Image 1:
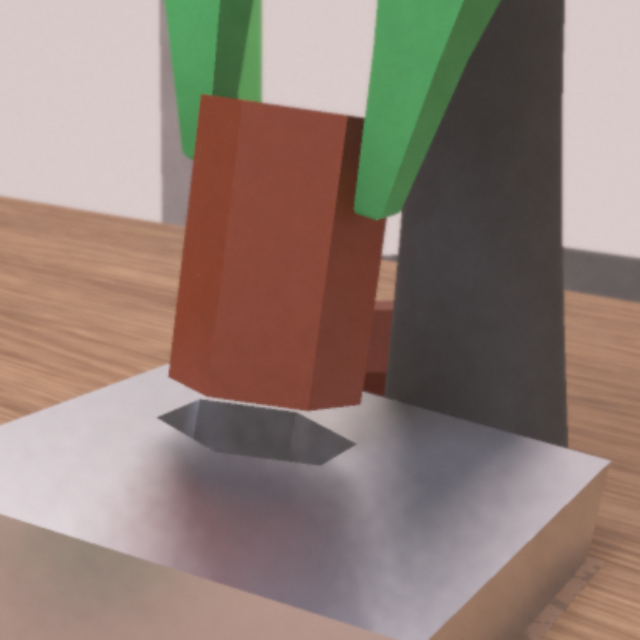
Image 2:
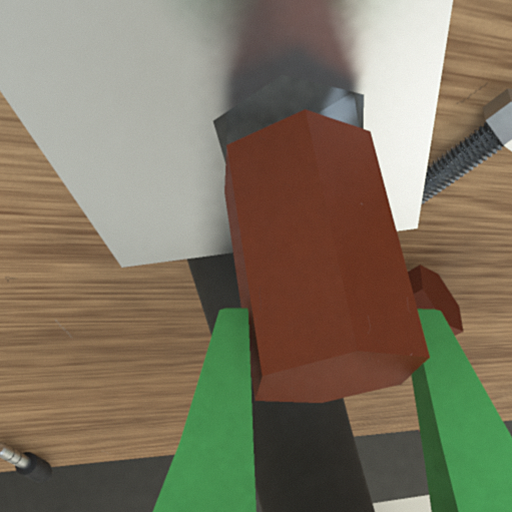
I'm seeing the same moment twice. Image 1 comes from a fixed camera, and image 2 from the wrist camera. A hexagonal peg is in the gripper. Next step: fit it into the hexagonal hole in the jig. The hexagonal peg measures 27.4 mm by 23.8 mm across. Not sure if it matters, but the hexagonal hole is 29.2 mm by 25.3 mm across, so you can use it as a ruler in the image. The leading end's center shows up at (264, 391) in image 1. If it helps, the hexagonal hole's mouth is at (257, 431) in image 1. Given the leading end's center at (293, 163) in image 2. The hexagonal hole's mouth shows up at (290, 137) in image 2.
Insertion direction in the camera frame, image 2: [-0.02, -0.90, 0.43]
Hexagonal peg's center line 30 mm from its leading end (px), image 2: (325, 323)
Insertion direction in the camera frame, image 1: [-0.19, 0.93, 0.32]
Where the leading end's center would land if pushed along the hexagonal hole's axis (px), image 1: (257, 431)
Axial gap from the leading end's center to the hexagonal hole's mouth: 6.0 mm

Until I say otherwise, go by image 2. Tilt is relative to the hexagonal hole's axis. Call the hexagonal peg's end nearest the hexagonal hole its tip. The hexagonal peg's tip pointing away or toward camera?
toward

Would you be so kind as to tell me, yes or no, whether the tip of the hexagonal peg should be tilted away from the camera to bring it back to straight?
Yes
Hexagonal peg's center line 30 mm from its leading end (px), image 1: (292, 176)

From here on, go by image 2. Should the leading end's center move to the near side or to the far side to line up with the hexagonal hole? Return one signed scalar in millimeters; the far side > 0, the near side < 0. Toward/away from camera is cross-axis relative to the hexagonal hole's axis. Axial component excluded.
+0.2
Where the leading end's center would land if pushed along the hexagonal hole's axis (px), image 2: (290, 136)
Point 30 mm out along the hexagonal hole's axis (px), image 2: (306, 286)

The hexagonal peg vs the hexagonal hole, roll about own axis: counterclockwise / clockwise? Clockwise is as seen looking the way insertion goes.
Clockwise

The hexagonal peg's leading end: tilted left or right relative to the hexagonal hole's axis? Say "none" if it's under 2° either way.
Left

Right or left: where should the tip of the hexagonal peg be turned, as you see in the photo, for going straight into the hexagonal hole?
right

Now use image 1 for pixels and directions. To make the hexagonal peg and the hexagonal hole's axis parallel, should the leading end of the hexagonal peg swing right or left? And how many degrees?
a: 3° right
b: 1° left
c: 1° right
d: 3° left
d

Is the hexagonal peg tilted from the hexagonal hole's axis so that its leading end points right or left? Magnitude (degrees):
Right, 3°
